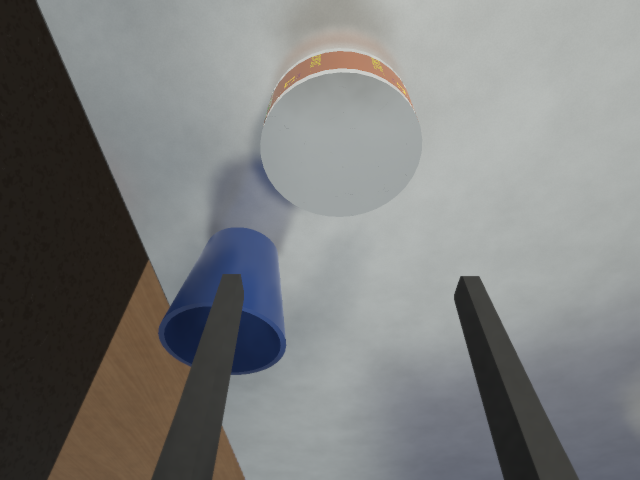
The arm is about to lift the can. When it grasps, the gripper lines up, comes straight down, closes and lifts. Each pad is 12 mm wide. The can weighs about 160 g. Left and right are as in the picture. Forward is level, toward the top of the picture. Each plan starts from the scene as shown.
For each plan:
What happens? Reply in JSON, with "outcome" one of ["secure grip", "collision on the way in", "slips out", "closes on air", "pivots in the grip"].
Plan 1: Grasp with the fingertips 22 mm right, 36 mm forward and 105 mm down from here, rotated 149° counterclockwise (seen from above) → {"outcome": "slips out"}
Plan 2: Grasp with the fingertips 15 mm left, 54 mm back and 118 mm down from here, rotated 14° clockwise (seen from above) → {"outcome": "closes on air"}
